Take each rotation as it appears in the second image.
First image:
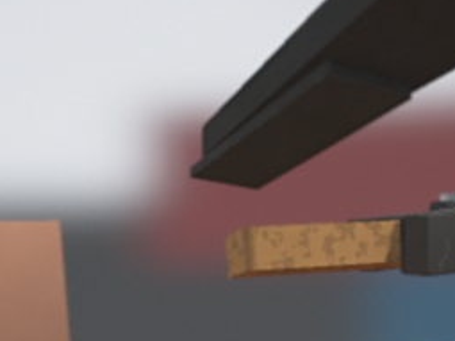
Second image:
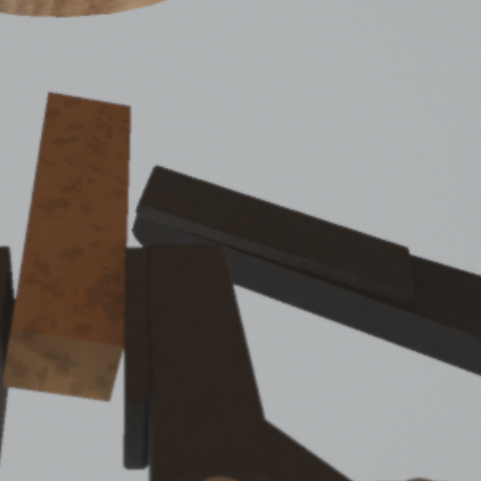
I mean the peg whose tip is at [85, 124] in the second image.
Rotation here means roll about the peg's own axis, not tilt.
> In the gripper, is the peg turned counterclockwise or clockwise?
clockwise
